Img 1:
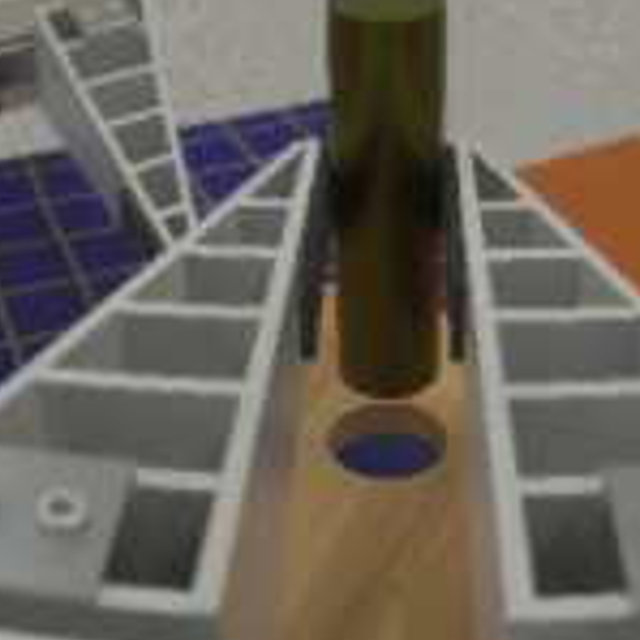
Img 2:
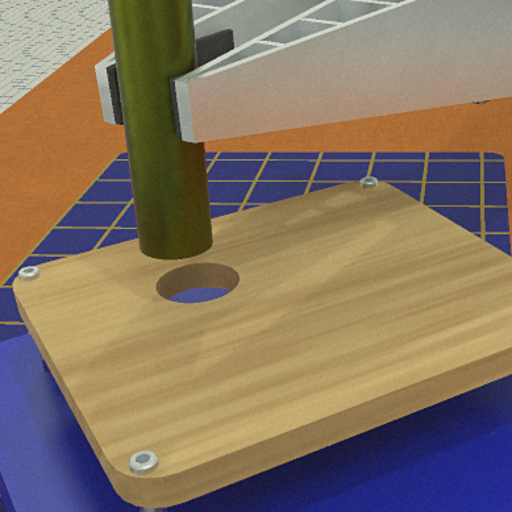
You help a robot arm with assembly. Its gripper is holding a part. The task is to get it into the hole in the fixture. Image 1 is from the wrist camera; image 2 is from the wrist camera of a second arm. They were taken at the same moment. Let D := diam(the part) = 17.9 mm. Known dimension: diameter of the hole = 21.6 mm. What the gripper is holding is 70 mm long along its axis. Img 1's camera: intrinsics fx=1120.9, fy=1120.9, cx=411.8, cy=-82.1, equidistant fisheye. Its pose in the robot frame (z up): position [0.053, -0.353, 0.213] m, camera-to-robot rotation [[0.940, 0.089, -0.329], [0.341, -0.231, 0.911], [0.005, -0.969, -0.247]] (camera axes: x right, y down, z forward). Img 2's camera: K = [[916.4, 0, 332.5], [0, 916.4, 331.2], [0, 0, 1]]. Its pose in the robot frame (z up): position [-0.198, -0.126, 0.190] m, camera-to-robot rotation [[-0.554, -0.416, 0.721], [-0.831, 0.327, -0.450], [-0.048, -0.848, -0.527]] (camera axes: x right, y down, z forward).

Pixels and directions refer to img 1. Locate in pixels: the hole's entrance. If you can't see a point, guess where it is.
(388,439)

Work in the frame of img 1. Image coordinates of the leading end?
(388,366)

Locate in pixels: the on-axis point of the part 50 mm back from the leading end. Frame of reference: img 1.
(387,118)

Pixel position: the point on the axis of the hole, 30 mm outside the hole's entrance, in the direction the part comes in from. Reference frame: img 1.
(386,303)

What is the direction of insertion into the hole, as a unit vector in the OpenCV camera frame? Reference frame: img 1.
[0.00, 0.97, 0.25]

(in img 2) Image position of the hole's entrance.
(197,282)

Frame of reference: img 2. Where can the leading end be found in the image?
(176,244)

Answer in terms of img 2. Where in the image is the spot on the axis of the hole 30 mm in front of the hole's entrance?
(182,172)

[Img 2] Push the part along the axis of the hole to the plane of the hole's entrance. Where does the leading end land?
(183,290)

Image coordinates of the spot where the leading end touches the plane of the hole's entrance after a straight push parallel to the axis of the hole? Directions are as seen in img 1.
(389,421)

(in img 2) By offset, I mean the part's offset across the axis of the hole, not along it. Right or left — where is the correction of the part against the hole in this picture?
Right

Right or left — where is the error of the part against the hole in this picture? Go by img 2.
Left

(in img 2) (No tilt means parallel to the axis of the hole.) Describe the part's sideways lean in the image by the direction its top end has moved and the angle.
Right, 2°

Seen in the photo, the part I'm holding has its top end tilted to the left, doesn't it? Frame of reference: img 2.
No

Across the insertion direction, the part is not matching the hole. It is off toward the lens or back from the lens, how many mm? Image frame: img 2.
Toward the lens, 3.4 mm.

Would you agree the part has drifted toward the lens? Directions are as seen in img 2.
Yes

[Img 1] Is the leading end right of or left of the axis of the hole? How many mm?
right, 0.2 mm
